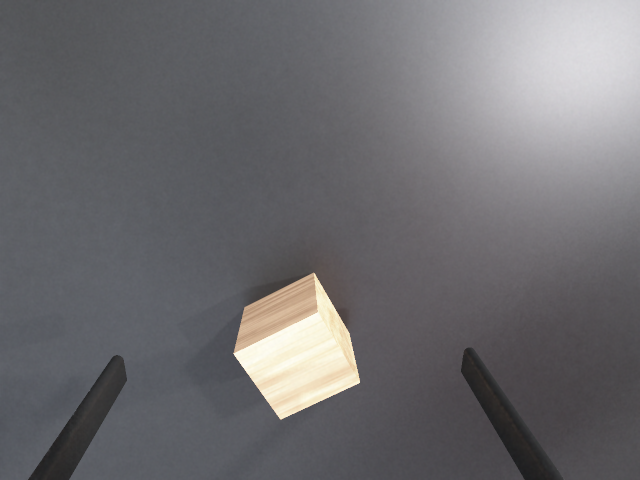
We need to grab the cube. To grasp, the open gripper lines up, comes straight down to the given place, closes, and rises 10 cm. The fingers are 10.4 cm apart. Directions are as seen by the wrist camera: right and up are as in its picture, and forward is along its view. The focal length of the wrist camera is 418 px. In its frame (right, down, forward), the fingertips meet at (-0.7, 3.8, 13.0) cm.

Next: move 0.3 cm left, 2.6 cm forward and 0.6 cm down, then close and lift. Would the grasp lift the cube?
Yes.
